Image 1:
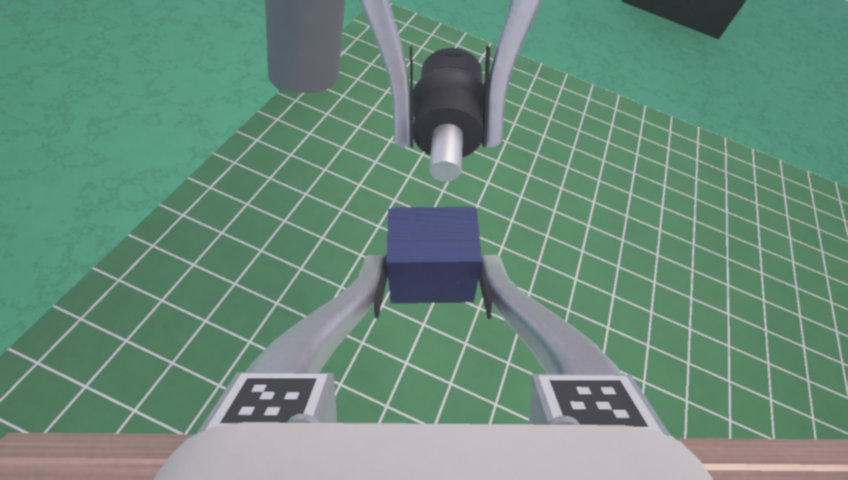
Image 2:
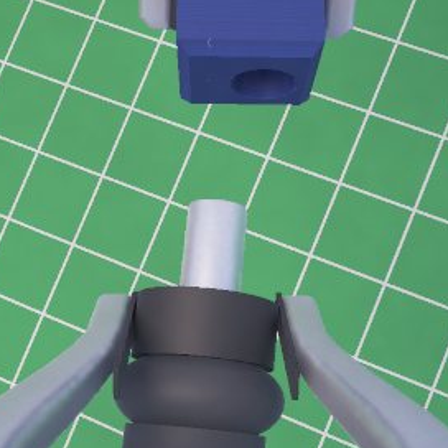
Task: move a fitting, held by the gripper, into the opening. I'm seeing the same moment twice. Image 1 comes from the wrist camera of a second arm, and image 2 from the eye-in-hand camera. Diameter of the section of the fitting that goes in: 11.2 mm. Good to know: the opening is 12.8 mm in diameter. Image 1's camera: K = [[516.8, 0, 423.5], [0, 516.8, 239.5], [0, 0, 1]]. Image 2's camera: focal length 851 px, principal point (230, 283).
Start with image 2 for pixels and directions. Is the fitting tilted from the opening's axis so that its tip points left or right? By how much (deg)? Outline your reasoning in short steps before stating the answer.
Tip at (218, 207)
30 mm back along its center line: (202, 366)
If it were straight, that would be at (217, 367)
The difference has a component of 15.1 px left
At about 5.53 px/mm, that's 15.1 / 5.53 = 2.7 mm
Its rear end leans asin(2.7 / 30) = 5° that way, so its tip points right
Final answer: right, 5 deg
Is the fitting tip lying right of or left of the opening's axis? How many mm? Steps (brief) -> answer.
Tip at (218, 207), opening at (263, 84)
Gap along the axis ≈ 24.8 mm
Pushed straight in, it lands at (219, 85)
Its miss has a component of 44.3 px left
Scale that way ≈ 5.16 px/mm
Offset = 44.3 / 5.16 = 8.6 mm
Final answer: left, 8.6 mm
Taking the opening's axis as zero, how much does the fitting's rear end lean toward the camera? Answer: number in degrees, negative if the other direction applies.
0
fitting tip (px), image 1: (445, 171)
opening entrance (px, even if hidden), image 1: (421, 228)
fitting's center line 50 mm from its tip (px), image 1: (451, 79)
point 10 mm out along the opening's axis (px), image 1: (421, 204)
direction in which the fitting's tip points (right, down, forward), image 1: [-0.07, 0.82, -0.57]
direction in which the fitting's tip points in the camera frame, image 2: [0.09, -0.98, 0.20]
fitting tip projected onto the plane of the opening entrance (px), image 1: (448, 229)
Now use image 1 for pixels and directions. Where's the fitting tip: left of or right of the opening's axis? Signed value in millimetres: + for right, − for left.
8.5
